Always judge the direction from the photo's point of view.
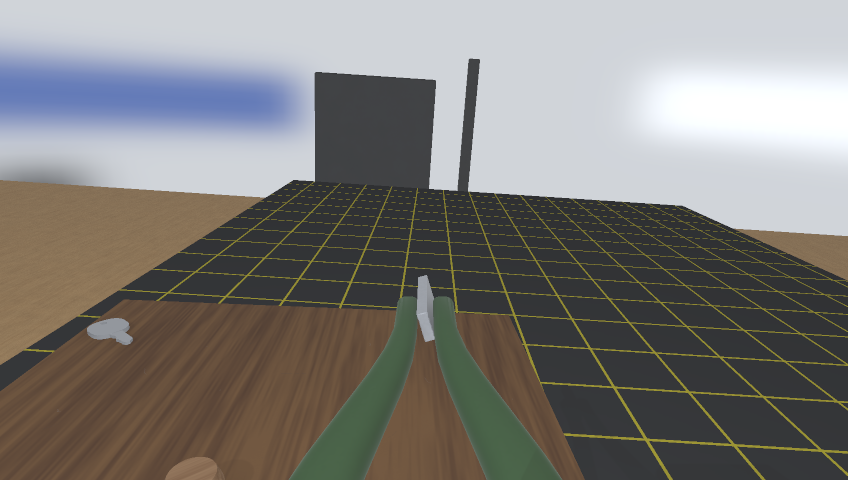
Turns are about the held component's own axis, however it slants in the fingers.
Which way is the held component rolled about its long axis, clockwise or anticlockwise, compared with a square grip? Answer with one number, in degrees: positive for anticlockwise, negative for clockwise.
16
